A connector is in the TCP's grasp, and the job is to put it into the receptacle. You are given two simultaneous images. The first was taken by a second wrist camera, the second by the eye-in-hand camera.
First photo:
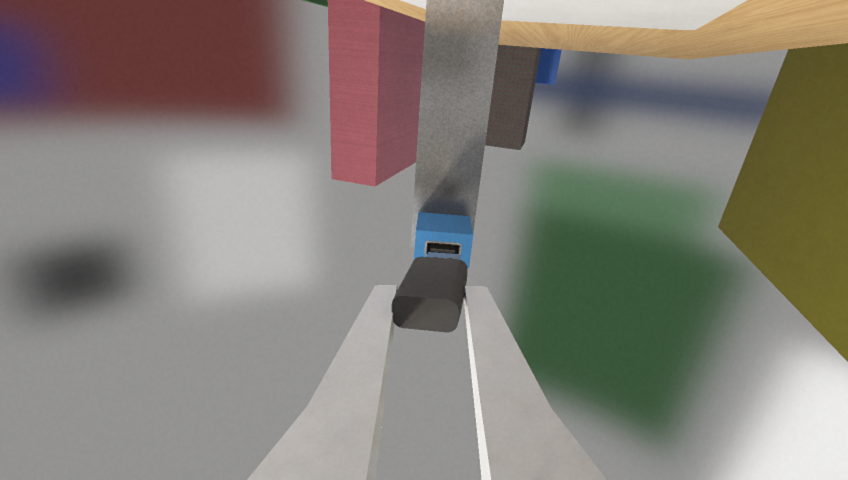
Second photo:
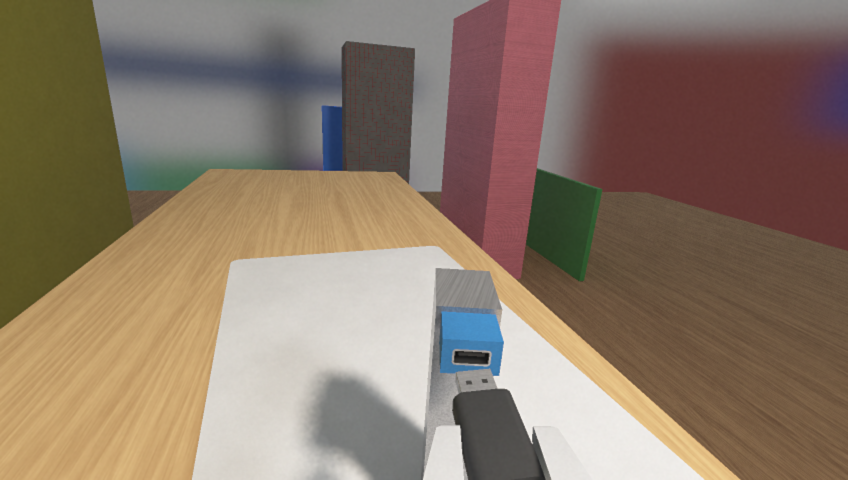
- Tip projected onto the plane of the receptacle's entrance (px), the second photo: (470, 359)
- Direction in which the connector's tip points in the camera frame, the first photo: [0.15, -0.32, 0.94]
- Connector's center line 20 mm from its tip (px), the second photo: (487, 421)
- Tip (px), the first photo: (444, 258)

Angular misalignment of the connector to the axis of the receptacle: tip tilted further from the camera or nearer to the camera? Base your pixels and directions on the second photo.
Nearer

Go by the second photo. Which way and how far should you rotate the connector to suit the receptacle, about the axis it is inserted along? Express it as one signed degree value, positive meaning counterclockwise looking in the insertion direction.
-4°

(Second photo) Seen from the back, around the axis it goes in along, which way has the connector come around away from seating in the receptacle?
Counterclockwise
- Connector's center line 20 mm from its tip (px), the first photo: (436, 281)
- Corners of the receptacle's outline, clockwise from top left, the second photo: (454, 350), (489, 352), (488, 364), (453, 362)
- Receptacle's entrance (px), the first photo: (442, 249)
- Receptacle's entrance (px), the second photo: (471, 357)

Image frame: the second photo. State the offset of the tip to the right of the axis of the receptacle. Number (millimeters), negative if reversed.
-0.5

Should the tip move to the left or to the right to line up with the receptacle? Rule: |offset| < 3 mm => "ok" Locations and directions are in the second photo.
ok

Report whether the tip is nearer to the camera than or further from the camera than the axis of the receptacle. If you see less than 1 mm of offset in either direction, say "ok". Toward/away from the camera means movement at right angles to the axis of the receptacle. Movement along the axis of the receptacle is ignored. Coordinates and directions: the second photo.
ok

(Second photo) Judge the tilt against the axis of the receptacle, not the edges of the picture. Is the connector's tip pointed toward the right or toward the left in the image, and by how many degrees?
Toward the left, 7°

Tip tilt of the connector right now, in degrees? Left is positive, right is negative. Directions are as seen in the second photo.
+7°
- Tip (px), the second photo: (472, 374)
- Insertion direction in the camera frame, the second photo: [0.00, -0.33, 0.95]
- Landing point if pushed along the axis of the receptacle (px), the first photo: (444, 248)

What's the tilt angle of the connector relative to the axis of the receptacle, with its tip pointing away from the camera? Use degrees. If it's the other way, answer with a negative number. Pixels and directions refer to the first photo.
6

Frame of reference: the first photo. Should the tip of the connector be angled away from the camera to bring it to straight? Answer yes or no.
no
